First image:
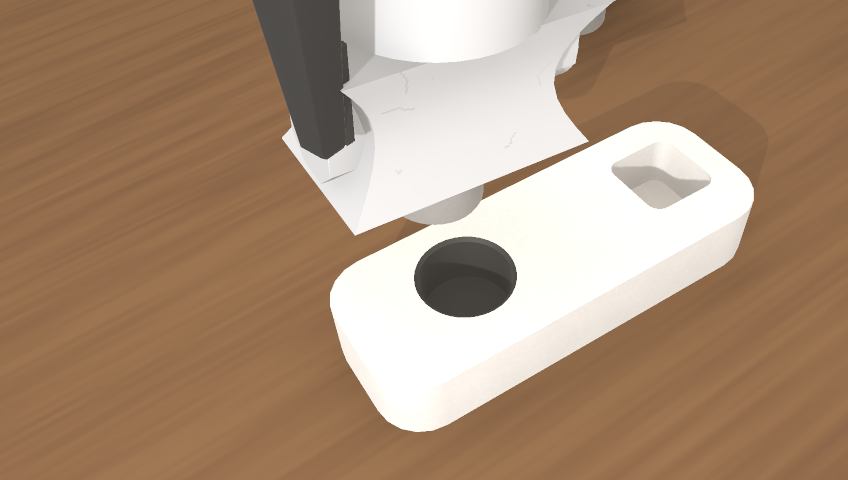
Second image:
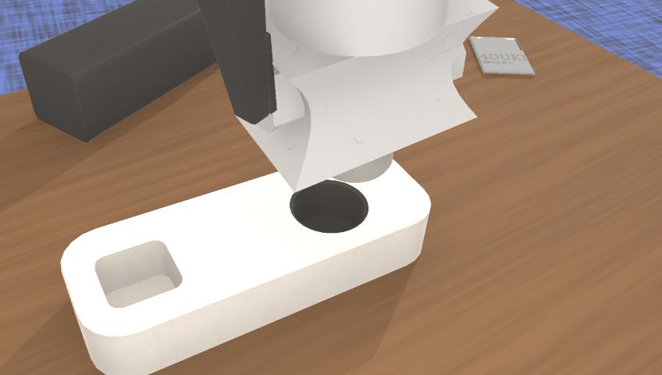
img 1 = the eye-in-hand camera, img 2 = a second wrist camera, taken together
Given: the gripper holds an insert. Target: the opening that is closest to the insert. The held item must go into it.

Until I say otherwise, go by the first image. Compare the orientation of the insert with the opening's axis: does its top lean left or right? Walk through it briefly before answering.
Lower end at (434, 192)
30 mm back along its center line: (434, 65)
If it were straight, that would be at (423, 73)
The difference has a component of 12.0 px right
At about 5.68 px/mm, that's 12.0 / 5.68 = 2.1 mm
Its top leans asin(2.1 / 30) = 4° that way, so its lower end points left
=> right

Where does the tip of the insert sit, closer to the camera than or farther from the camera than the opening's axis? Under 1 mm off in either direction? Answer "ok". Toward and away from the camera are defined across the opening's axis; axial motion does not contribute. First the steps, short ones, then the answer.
The first image: lower end at (434, 192), opening at (465, 275)
The second image: lower end at (354, 157), opening at (329, 205)
Let g be the gap along the axis, d the offset away from the first image's camera, and s the offset to the right in the first image
s ≈ -5.1 mm
In the first image it looks 17.1 mm out along the axis: 0.62 g + 0.79 d + 0.02 s = 17.1
In the second image it looks 12.8 mm out along the axis: 0.74 g - 0.67 d - 0.06 s = 12.8
Solving: g = 21.4 mm, d = 5.0 mm
=> farther

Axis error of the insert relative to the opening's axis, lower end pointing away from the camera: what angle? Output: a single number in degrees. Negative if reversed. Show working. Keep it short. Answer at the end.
Lower end at (434, 192)
30 mm back along its center line: (434, 65)
If it were straight, that would be at (423, 73)
The difference has a component of 7.6 px farther from the camera
At about 3.51 px/mm, that's 7.6 / 3.51 = 2.2 mm
Its top leans asin(2.2 / 30) = 4° that way, so its lower end points closer to the camera
=> -4
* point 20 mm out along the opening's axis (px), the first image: (461, 213)
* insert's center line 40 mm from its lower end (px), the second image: (357, 17)
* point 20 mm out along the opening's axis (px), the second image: (333, 149)
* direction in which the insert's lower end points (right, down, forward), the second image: [0.01, 0.71, 0.71]
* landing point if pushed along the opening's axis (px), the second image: (348, 217)
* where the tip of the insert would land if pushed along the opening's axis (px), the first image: (440, 259)
